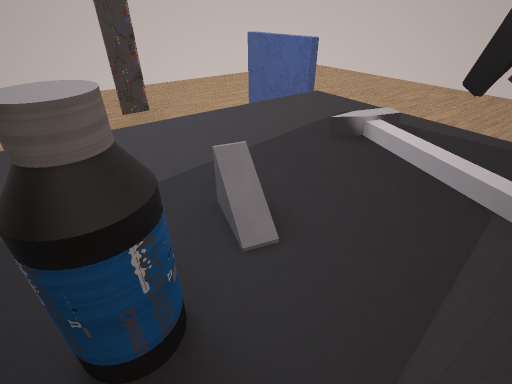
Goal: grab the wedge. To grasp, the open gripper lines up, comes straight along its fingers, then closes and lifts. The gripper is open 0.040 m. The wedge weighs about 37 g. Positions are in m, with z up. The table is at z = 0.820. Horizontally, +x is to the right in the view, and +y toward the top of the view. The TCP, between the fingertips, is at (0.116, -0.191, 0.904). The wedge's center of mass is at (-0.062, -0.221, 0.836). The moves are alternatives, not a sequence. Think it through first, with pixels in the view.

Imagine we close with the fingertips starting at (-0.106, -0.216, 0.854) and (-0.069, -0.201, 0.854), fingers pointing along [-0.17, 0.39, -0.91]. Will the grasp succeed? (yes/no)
Open fingertips: (178, 170) and (231, 160)
Their height above the table: 0.034 m
Way in: a finger hits the wedge at (237, 143).
Answer: no

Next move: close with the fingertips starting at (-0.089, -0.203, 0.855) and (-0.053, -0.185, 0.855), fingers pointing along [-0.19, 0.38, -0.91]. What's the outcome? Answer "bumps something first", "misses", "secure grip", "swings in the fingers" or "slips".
Open fingertips: (204, 160) and (252, 150)
Their height above the table: 0.035 m
Way in: clear.
The fingers overlap it by 0.015 m from their tips.
Width at the pads: 0.024 m
Once gripped, the pads press on it head-on.
Weight: about 37 g
Center of mass: (240, 194)
The pads can hold that.
Answer: secure grip

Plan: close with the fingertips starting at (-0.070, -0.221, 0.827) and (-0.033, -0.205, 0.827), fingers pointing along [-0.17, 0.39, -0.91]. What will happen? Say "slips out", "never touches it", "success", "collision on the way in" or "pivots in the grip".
Open fingertips: (229, 204) and (277, 192)
Their height above the table: 0.007 m
Way in: a finger hits the wedge at (229, 178).
Answer: collision on the way in

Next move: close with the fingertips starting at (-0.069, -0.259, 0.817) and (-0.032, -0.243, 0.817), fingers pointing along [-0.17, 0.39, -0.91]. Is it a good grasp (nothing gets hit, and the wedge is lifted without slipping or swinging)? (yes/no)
Open fingertips: (228, 250) and (281, 234)
Their height above the table: -0.003 m
Way in: a finger hits the table at (288, 238).
Answer: no

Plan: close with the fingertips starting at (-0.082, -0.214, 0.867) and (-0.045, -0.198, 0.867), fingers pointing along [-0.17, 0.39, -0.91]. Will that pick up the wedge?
Open fingertips: (210, 152) and (262, 142)
Their height above the table: 0.047 m
Way in: clear.
Between the pads: nothing. They close 0.002 m short of it.
Answer: No
